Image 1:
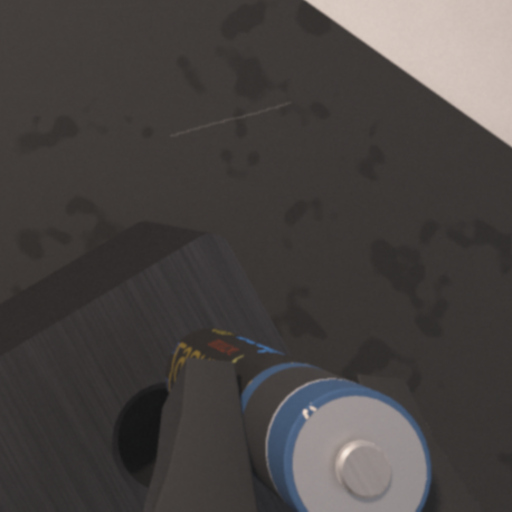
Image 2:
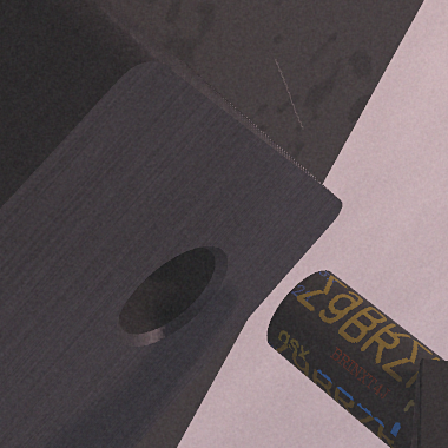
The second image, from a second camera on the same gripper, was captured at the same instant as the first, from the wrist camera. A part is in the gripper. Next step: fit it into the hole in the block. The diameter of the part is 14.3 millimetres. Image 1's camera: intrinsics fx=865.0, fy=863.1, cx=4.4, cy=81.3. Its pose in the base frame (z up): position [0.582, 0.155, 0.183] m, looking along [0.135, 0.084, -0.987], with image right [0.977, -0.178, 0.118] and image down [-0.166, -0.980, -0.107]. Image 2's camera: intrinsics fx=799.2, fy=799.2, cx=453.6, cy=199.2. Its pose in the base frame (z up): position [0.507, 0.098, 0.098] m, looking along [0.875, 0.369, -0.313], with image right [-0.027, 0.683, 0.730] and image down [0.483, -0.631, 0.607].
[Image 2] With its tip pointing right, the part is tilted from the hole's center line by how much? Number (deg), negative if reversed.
-4

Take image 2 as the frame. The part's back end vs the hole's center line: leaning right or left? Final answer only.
Right

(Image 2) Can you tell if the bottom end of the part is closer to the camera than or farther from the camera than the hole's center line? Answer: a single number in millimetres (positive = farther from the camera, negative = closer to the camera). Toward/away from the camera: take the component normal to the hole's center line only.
7

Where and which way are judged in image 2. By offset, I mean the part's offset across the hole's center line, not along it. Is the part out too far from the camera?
Yes

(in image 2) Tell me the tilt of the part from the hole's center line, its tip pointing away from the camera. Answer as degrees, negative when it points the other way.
3
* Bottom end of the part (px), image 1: [211, 376]
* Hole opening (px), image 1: [168, 441]
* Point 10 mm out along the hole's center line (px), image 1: [189, 461]
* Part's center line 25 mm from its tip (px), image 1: [268, 411]
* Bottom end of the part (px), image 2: [300, 307]
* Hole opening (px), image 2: [174, 296]
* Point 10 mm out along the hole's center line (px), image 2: [218, 342]
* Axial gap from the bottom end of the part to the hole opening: 12 mm
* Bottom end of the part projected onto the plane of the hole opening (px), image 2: [247, 256]
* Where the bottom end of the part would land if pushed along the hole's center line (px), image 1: [185, 359]

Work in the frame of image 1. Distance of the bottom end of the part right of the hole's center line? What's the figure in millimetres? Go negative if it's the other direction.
3

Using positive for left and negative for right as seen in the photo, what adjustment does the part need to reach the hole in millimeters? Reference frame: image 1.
+3 mm
